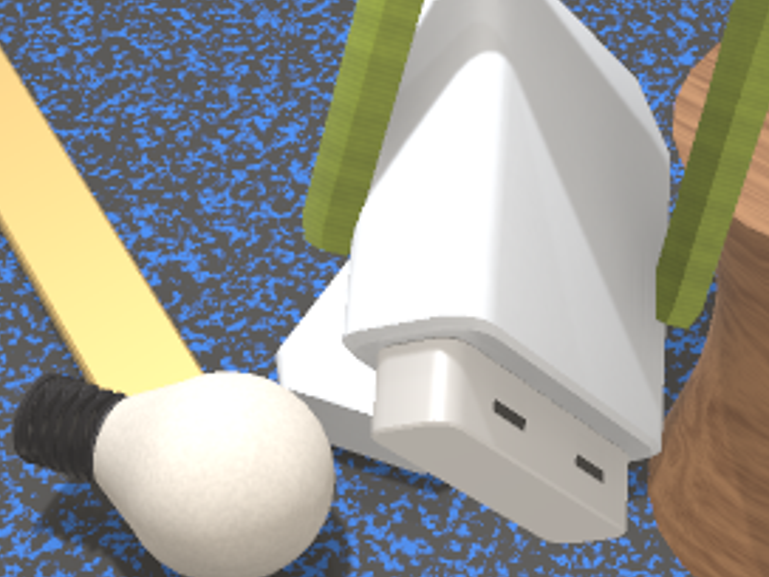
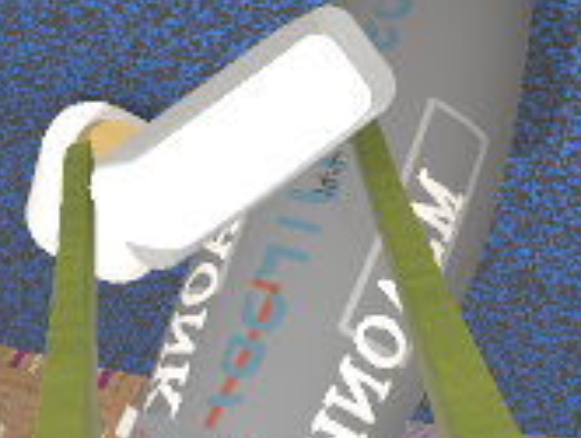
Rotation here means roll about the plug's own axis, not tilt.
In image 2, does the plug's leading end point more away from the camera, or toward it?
away

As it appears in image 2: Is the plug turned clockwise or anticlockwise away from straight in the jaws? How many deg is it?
28 degrees anticlockwise
